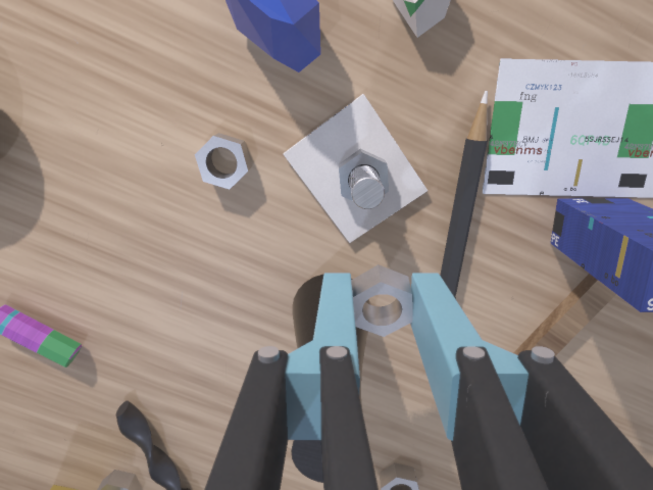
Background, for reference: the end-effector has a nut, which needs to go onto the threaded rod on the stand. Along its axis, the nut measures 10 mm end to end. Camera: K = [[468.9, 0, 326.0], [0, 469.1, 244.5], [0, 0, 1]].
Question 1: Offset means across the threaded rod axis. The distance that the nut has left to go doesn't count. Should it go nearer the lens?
Yes
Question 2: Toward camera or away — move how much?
29.5 mm toward the camera.
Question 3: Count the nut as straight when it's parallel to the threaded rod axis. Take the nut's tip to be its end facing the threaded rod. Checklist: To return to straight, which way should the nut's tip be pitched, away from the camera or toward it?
The tip should be pitched 10° away from the camera.
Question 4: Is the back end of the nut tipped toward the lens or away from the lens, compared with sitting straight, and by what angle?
Away from the lens, 10°
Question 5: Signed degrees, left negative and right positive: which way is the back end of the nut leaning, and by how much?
-3°
